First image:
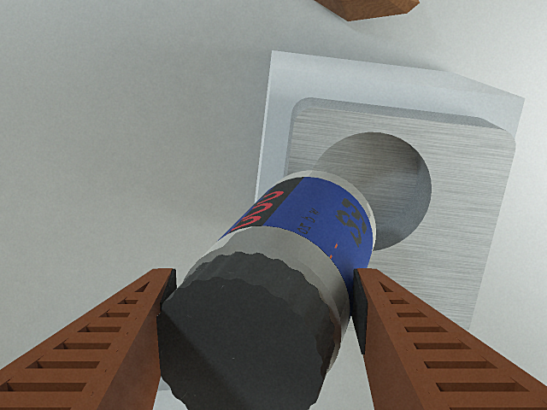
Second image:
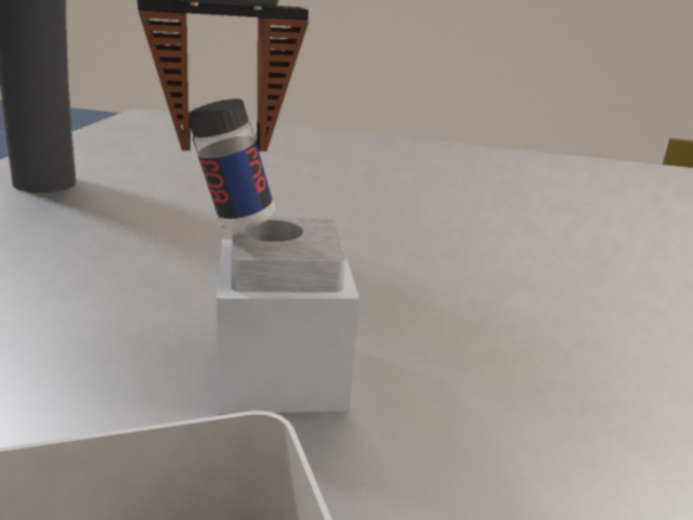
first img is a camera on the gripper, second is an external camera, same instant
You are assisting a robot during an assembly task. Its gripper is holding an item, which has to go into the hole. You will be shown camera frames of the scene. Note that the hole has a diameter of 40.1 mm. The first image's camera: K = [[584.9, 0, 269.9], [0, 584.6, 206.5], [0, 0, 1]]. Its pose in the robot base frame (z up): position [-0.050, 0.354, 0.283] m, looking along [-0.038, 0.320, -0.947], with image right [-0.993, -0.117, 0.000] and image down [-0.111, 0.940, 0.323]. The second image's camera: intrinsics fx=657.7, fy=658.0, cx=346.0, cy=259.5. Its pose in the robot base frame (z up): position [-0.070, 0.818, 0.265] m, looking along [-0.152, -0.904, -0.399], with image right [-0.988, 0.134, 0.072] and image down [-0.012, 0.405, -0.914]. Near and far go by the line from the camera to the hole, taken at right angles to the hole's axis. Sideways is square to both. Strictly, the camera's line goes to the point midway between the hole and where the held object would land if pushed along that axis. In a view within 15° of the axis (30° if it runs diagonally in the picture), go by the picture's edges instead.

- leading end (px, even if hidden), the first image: (316, 226)
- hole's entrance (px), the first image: (368, 193)
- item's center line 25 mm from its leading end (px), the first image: (296, 258)
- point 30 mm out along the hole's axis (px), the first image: (386, 227)
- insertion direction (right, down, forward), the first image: [0.00, -0.32, 0.95]
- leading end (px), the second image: (248, 218)
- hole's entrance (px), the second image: (273, 230)
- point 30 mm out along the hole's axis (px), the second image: (274, 187)
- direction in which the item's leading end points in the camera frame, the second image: [0.21, 0.86, 0.46]
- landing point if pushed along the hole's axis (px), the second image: (248, 234)
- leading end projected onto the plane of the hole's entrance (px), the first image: (314, 214)

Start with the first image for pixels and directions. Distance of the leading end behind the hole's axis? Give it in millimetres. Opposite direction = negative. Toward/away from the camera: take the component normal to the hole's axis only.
0.3

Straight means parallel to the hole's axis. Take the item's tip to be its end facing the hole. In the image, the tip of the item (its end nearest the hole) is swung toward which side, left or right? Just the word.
right

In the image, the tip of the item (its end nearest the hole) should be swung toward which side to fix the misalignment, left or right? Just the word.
left

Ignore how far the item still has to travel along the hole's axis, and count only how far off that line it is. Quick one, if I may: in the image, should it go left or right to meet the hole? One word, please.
right

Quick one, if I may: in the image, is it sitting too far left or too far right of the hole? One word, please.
left

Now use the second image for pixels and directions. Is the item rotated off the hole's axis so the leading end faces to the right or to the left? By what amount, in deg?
16° right
